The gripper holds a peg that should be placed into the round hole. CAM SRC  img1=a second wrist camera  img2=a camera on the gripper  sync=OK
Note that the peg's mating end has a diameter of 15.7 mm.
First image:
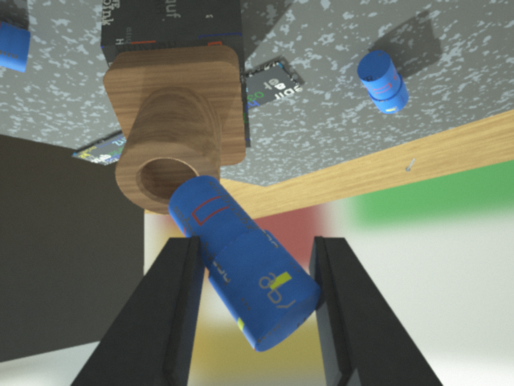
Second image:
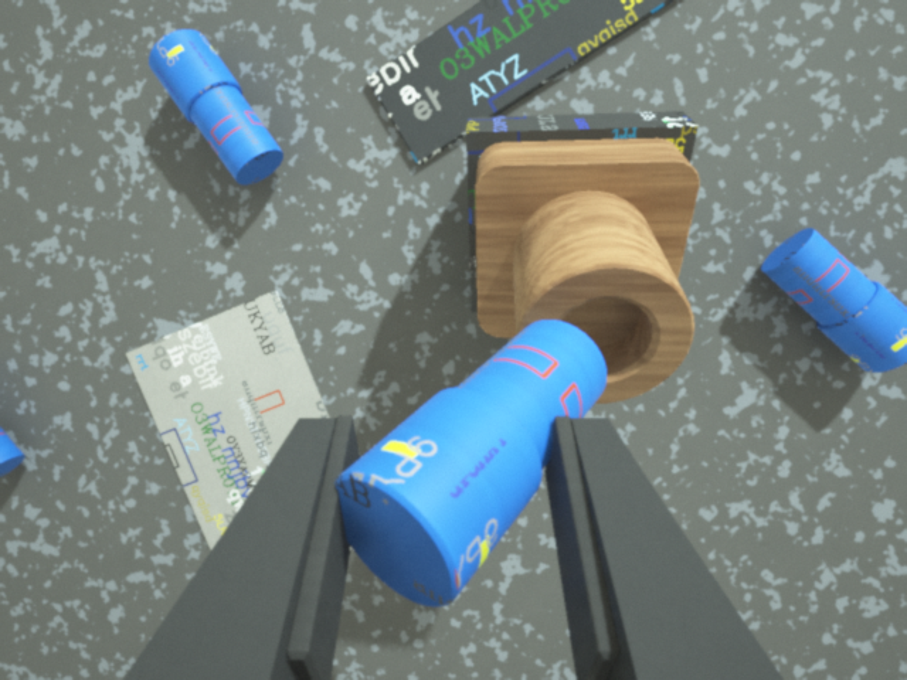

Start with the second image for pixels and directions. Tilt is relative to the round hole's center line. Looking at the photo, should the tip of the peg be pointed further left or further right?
It should be pointed further left.

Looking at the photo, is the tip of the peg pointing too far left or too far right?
It's pointing too far right.

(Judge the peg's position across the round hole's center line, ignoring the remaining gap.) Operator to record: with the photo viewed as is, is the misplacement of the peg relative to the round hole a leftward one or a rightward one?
Leftward

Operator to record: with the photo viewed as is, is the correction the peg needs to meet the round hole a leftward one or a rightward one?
Rightward

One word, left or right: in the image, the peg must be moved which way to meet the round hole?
right

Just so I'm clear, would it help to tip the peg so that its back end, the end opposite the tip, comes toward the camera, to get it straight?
No

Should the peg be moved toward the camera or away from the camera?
away from the camera

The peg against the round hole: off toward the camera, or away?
toward the camera

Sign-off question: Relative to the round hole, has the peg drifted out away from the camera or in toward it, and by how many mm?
In toward the camera, 3 mm
